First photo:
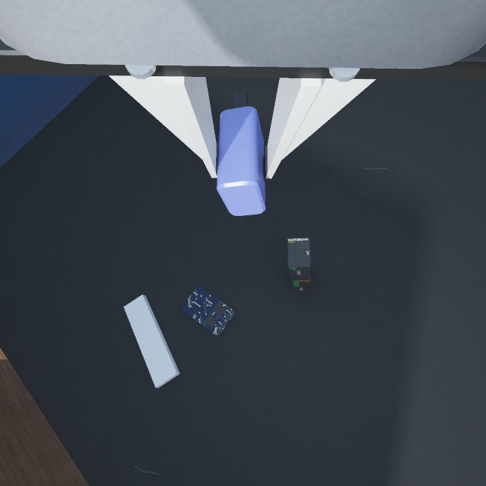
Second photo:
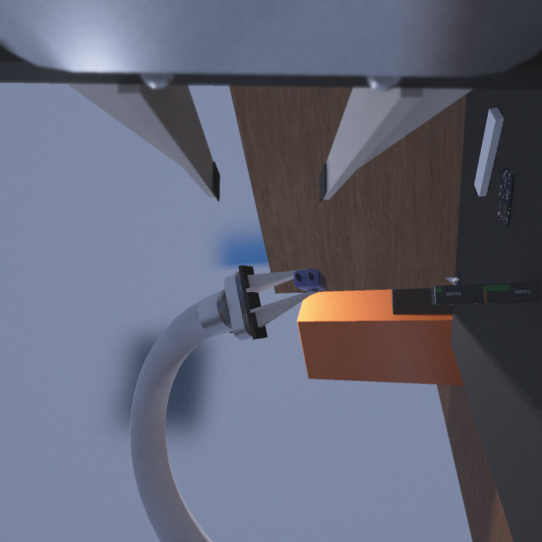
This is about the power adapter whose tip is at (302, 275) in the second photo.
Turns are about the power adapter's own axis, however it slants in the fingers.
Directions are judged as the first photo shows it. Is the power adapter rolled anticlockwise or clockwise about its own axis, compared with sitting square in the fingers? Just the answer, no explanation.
Anticlockwise

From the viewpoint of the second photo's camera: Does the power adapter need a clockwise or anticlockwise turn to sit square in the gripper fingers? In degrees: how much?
13° anticlockwise

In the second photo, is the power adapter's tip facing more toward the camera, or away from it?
Toward

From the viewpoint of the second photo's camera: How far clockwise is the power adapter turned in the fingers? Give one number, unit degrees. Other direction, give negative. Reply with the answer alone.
13
